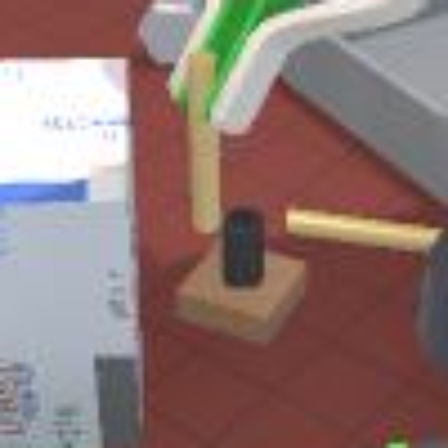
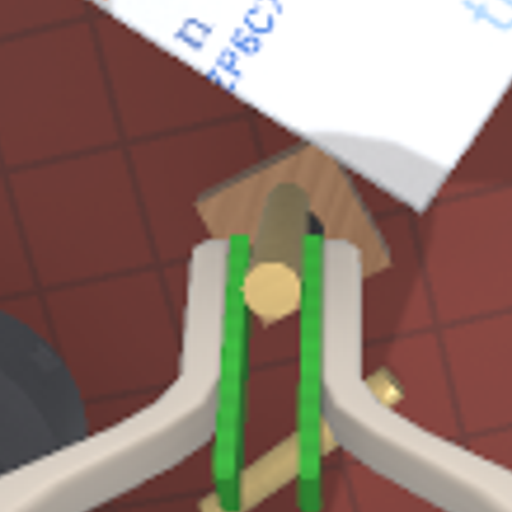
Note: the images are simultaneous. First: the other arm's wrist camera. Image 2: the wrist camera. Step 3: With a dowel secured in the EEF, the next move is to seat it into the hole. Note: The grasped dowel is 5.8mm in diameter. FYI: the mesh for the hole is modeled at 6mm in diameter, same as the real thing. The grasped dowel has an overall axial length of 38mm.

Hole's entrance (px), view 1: (243,217)
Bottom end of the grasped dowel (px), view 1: (206,223)
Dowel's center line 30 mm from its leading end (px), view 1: (202,96)
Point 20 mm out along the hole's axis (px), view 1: (244,135)
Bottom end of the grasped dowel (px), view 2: (287,203)
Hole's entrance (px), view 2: (288,267)
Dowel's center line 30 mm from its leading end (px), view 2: (275,267)
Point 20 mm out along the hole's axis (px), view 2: (281,318)
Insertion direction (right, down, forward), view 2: [0.00, -0.14, 0.99]
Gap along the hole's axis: 2.4 mm
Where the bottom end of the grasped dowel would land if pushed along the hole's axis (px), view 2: (288,199)
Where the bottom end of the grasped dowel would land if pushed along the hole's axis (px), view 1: (207,233)
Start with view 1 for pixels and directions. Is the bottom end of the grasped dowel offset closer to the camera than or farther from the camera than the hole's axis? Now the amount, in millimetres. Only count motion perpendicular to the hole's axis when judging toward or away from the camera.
Closer, 5.7 mm
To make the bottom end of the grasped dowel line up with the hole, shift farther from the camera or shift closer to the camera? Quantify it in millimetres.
Farther, 5.7 mm
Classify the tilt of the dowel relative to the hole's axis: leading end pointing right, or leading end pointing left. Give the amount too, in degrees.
Right, 1°
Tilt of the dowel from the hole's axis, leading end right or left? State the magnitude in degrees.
Right, 1°
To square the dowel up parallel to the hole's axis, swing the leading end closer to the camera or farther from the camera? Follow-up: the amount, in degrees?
Closer, 1°
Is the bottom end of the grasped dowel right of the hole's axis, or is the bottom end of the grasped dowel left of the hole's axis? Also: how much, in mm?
Left, 7.6 mm
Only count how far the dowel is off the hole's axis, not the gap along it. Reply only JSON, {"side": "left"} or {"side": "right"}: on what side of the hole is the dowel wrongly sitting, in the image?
{"side": "left"}
